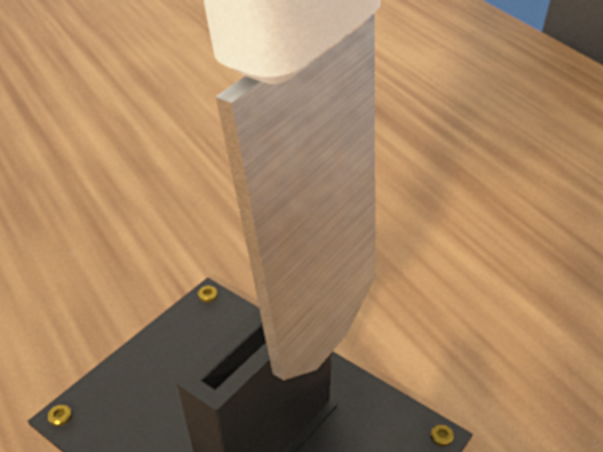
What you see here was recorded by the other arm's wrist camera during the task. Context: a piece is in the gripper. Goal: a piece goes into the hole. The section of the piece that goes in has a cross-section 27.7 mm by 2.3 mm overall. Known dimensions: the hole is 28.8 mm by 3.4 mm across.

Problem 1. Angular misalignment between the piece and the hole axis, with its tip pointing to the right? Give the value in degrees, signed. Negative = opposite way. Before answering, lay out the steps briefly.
Tip at [329, 350]
50 mm back along its center line: [308, 114]
If it were straight, that would be at [340, 107]
The difference has a component of 32.8 px to the left
At about 7.75 px/mm, that's 32.8 / 7.75 = 4.2 mm
Its top leans asin(4.2 / 50) = 5° that way, so its tip points to the right
Final answer: 5
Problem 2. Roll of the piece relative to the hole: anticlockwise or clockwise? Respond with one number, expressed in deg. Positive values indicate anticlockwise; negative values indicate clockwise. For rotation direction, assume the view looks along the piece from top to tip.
1
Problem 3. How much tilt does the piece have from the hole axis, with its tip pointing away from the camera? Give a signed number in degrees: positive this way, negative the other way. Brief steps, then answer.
Tip at [329, 350]
50 mm back along its center line: [308, 114]
If it were straight, that would be at [340, 107]
The difference has a component of 5.9 px nearer to the camera
At about 4.17 px/mm, that's 5.9 / 4.17 = 1.4 mm
Its top leans asin(1.4 / 50) = 2° that way, so its tip points further from the camera
Final answer: 2
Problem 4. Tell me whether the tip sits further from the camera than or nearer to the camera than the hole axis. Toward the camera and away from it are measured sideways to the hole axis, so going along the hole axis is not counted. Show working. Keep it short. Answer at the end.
Tip at [329, 350], hole at [260, 335]
Gap along the axis ≈ 0.5 mm
Pushed straight in, it lands at [329, 352]
Its miss has a component of 18.0 px nearer to the camera
Scale that way ≈ 4.09 px/mm
Offset = 18.0 / 4.09 = 4.4 mm
Final answer: nearer
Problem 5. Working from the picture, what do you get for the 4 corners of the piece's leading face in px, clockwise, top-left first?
[341, 332], [346, 334], [316, 369], [311, 366]
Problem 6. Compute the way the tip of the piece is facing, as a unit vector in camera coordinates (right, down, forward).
[0.06, 0.64, 0.76]
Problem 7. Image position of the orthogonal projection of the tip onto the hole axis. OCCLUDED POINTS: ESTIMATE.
[260, 333]
